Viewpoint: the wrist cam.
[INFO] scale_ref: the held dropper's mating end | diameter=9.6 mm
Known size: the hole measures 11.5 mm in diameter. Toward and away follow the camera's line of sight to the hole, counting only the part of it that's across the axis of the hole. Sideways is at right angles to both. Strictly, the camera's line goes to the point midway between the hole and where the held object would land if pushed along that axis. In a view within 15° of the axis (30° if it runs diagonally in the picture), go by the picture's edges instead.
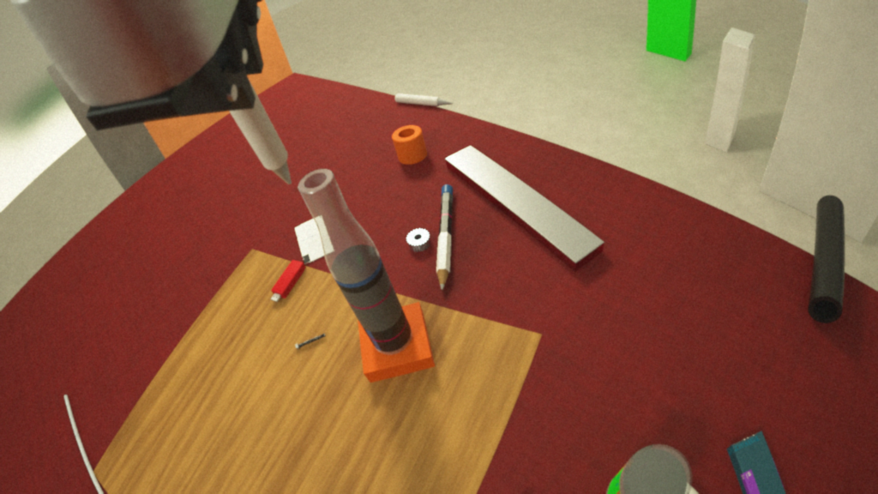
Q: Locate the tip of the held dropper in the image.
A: x=289, y=182
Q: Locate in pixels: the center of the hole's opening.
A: x=315, y=180
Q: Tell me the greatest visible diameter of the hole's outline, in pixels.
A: 24
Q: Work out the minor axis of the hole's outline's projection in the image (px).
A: 13
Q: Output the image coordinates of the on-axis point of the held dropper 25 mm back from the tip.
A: x=272, y=153
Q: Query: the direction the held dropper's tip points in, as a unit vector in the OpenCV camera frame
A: [0.03, 0.37, 0.93]
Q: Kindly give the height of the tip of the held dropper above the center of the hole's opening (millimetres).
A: 2
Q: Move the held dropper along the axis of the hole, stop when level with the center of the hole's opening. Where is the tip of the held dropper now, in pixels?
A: x=290, y=185
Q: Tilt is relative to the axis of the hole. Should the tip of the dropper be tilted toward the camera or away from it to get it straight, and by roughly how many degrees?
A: Toward the camera, 22°
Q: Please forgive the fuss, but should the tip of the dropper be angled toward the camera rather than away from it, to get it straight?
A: Yes
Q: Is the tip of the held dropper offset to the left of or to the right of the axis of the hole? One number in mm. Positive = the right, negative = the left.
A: -11
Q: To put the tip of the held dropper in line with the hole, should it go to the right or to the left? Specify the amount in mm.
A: 11 mm right
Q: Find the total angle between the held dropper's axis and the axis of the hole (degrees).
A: 22
